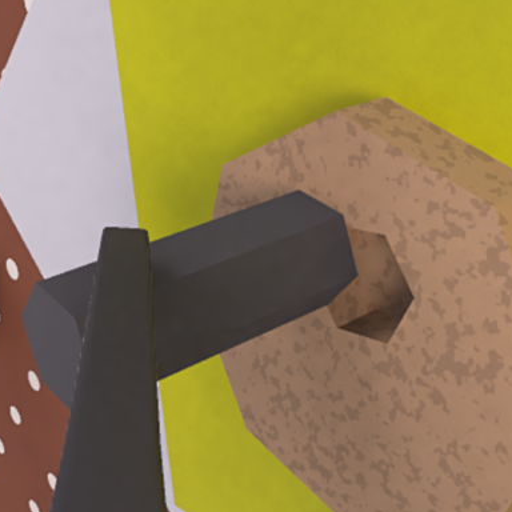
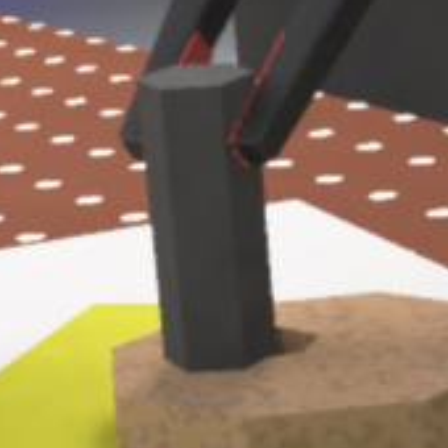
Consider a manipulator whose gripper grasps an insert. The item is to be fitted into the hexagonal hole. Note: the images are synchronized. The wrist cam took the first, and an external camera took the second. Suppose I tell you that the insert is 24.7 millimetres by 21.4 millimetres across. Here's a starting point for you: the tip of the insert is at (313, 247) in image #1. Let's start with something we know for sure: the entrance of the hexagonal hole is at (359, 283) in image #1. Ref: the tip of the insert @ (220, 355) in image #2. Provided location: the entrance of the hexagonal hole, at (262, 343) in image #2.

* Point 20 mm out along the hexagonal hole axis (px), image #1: (288, 316)
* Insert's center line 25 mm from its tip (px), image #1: (219, 285)
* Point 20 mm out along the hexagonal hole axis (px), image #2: (254, 254)
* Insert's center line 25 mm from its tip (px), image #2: (210, 243)
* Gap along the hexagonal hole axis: 1 mm
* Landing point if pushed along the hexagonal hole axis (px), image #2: (221, 358)
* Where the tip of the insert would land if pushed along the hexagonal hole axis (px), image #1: (315, 246)
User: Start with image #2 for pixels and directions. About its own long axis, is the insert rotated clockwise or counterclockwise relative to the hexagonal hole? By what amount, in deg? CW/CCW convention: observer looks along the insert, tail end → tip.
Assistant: 16 deg clockwise
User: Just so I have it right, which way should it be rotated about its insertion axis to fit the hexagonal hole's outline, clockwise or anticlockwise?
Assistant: Anticlockwise
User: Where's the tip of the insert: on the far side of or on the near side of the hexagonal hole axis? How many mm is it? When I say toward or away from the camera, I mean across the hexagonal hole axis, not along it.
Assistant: 8 mm to the near side
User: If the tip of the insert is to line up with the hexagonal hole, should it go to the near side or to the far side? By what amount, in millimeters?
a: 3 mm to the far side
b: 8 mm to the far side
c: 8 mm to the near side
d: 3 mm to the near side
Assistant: b
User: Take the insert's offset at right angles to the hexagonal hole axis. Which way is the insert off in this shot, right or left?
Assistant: It's off to the left.
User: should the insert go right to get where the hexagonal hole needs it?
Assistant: yes
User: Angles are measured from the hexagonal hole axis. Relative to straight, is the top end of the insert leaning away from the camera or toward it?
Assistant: It leans 3 degrees toward the camera.
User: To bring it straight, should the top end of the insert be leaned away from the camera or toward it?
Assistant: Lean it 3 degrees away from the camera.
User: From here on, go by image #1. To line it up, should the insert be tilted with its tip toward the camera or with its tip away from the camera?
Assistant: Tilt it 3° with its tip away from the camera.
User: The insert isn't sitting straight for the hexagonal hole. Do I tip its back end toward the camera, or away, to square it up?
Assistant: Toward
